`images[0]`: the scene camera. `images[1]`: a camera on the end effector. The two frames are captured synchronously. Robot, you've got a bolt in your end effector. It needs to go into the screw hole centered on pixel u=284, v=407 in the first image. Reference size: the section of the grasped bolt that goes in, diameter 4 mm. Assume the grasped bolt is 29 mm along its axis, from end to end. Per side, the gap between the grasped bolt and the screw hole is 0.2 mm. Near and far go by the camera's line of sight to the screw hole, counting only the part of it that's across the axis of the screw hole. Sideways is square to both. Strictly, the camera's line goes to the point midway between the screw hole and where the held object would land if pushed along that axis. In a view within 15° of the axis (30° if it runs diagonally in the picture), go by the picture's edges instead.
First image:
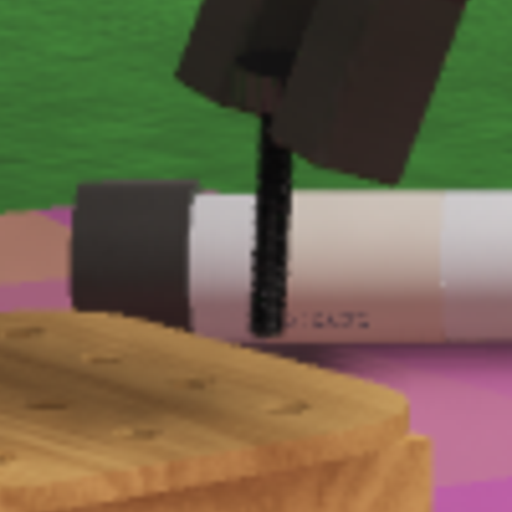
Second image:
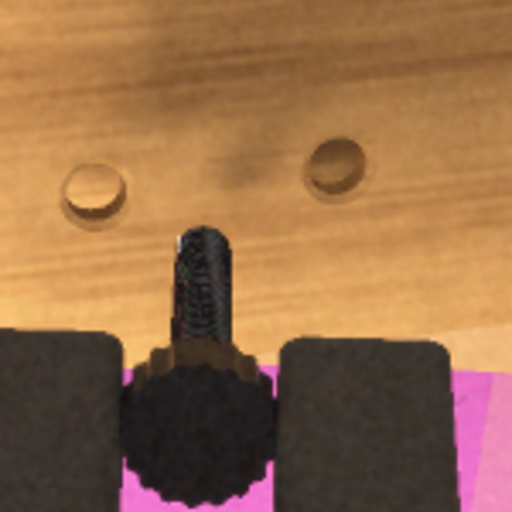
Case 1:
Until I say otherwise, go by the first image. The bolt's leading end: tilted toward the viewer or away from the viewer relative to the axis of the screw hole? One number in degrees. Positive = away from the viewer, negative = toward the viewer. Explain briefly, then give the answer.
If it were straight, the bolt would be seen about 79° from end-on
It's seen about 69° from end-on
Its tail end leans 79 - 69 = 10° toward the viewer, so its leading end points away from the viewer
Answer: +10
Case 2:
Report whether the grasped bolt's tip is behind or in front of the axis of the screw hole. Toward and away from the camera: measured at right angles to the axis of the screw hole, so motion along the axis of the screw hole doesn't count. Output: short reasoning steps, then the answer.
The first image: leading end at (266, 332), screw hole at (284, 407)
The second image: leading end at (203, 251), screw hole at (97, 195)
Let g be the gap along the axis, d the offset away from the first image's camera, and s the offset to the right in the first image
s ≈ -1.7 mm
In the first image it looks 7.8 mm out along the axis: 0.98 g + 0.21 d = 7.8
In the second image it looks 5.4 mm across the axis (right is positive): 0.65 d - 0.76 s = 5.4
Solving: g = 6.6 mm, d = 6.3 mm
Answer: behind
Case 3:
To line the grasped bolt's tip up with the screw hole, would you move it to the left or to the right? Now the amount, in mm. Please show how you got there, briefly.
Leading end at (266, 332), screw hole at (284, 407)
Gap along the axis ≈ 6.6 mm
Pushed straight in, it lands at (267, 394)
Its miss has a component of 16.1 px to the left
Scale that way ≈ 9.7 px/mm
Offset = 16.1 / 9.7 = 1.7 mm
Answer: 1.7 mm right
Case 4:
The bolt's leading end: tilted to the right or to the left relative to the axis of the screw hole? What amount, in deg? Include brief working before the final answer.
Leading end at (266, 332)
20 mm back along its center line: (276, 149)
If it were straight, that would be at (261, 141)
The difference has a component of 14.7 px to the right
At about 9.73 px/mm, that's 14.7 / 9.73 = 1.5 mm
Its tail end leans asin(1.5 / 20) = 4° that way, so its leading end points to the left
Answer: 4° left
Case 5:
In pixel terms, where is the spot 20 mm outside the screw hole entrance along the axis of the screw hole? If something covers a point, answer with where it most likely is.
(279, 215)
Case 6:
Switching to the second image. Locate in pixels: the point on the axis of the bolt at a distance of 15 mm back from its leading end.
(201, 339)
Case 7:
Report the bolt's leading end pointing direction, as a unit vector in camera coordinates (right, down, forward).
[0.01, -0.43, 0.90]
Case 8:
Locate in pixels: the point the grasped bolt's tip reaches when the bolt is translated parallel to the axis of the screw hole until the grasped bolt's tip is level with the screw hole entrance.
(187, 214)
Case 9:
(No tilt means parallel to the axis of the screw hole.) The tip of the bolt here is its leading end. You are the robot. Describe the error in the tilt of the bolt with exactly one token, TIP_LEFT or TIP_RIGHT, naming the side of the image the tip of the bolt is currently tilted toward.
TIP_RIGHT
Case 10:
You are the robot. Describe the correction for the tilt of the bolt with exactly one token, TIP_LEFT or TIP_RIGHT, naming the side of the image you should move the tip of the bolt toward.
TIP_LEFT
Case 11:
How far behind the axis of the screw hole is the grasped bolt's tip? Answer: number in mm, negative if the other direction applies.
+4.0
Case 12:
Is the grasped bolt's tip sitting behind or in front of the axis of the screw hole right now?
behind
